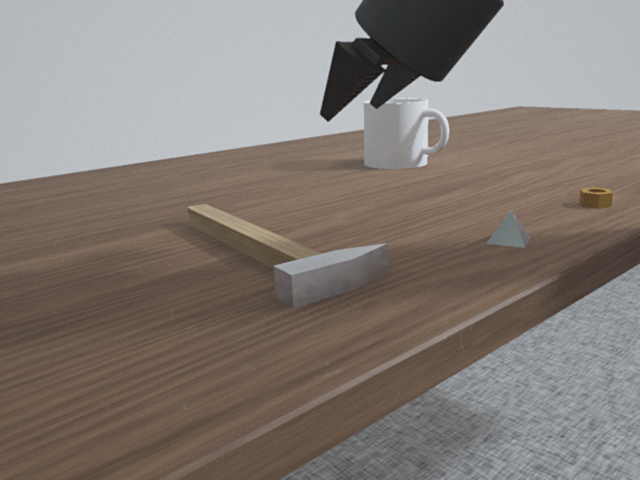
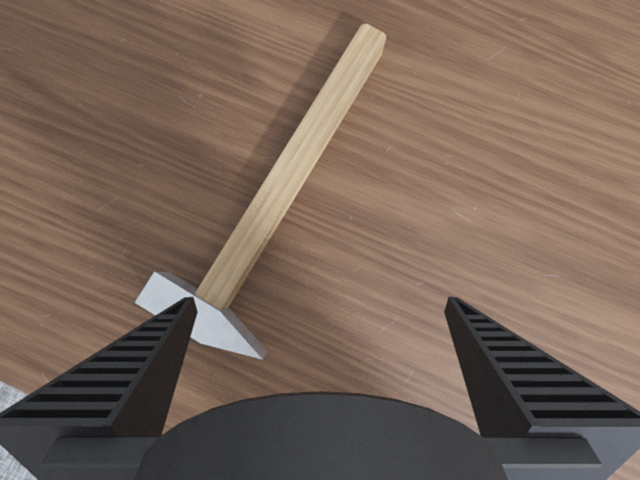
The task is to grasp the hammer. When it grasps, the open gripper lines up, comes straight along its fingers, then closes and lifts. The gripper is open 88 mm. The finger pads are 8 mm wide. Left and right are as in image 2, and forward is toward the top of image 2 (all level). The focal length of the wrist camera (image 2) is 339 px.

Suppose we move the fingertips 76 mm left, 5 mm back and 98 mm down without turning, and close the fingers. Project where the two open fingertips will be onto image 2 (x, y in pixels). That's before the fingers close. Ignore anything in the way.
[133, 298] and [271, 298]

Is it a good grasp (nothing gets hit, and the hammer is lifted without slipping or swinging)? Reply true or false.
true

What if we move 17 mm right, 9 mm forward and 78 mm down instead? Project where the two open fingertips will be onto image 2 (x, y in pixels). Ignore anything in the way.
[273, 277] and [424, 277]

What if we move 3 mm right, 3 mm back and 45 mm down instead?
[236, 302] and [418, 302]

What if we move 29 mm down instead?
[219, 298] and [421, 298]

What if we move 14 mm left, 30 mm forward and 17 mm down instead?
[181, 226] and [395, 226]

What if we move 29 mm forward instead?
[198, 222] and [442, 222]

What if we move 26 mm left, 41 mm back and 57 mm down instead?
[182, 376] and [356, 376]

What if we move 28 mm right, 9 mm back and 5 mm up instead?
[273, 332] and [536, 333]

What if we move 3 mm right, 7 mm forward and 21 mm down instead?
[222, 283] and [434, 283]
